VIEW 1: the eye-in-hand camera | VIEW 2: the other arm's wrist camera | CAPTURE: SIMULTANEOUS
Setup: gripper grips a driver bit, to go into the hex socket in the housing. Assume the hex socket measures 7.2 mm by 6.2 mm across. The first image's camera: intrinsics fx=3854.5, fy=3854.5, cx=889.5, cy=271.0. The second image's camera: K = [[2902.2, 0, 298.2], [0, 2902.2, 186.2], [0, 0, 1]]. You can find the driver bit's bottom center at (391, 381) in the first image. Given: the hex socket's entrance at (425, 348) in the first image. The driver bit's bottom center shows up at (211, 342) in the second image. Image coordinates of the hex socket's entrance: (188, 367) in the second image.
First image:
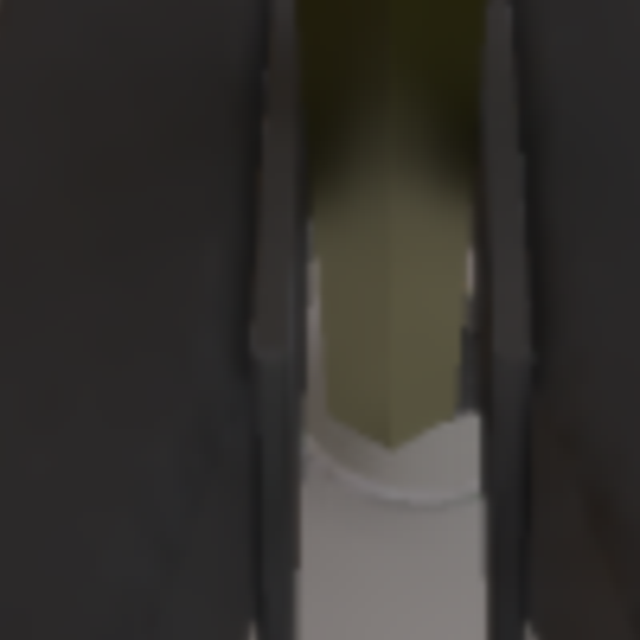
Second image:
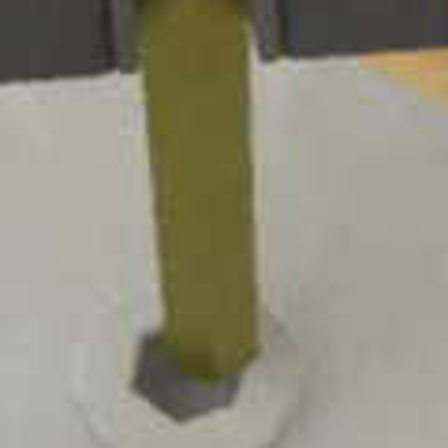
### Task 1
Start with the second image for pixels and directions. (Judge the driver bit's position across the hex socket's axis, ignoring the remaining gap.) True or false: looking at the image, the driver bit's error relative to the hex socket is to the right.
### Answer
True
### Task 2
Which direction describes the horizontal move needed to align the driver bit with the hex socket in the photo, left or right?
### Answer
Left
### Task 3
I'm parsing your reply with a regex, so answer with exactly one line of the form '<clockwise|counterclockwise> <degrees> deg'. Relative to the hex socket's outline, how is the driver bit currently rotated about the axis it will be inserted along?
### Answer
counterclockwise 14 deg
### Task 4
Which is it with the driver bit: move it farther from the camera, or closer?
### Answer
Move it closer to the camera, 1.5 mm.
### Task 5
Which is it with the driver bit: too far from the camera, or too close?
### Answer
Too far from the camera, 1.5 mm.
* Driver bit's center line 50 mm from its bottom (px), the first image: (391, 56)
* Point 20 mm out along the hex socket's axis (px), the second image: (175, 194)
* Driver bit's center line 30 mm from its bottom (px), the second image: (194, 63)
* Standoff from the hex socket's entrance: 0.2 mm
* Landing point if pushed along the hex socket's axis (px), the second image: (211, 343)
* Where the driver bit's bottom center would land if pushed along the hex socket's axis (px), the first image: (391, 382)
